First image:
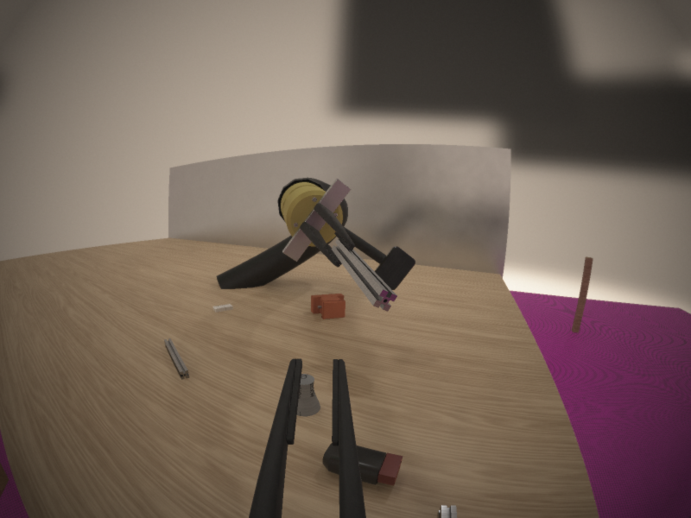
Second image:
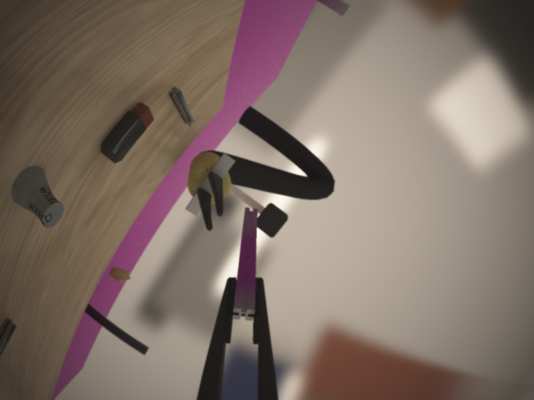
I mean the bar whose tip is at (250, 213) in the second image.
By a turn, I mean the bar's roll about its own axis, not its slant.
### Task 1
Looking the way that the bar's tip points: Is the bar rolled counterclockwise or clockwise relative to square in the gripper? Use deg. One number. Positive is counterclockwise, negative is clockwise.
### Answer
-8.7
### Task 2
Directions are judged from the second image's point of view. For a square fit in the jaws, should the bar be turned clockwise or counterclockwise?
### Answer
Counterclockwise
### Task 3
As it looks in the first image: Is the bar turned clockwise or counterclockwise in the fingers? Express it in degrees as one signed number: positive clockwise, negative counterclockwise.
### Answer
-8.7
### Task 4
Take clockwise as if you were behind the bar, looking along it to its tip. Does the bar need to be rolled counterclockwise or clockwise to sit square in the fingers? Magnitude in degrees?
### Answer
Counterclockwise, 8.7 deg
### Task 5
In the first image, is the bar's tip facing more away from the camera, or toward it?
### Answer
Toward
